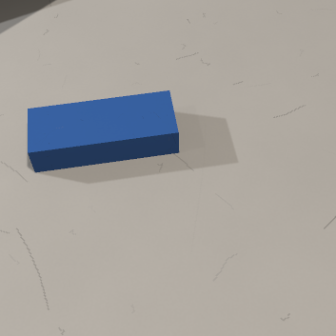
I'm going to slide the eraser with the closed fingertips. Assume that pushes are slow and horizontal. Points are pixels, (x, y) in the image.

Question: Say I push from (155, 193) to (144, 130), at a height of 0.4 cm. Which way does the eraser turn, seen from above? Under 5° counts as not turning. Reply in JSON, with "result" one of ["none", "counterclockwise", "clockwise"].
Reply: {"result": "counterclockwise"}
